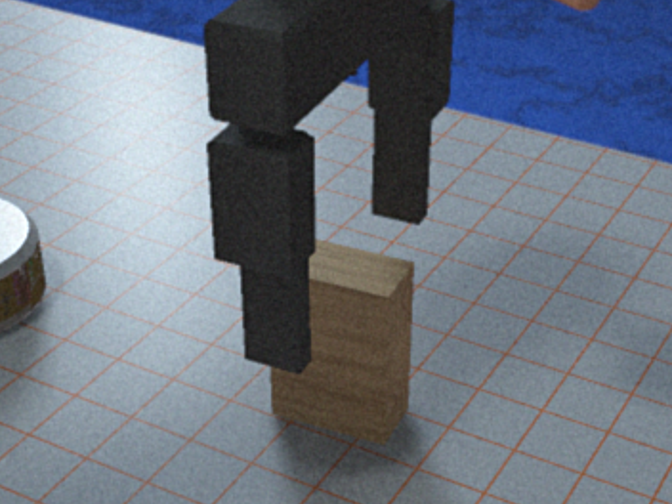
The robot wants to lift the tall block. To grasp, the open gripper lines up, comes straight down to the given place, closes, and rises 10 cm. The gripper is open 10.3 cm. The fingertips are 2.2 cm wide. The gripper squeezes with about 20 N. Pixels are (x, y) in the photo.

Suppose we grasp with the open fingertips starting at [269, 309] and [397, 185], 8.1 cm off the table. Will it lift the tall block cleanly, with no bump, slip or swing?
No.
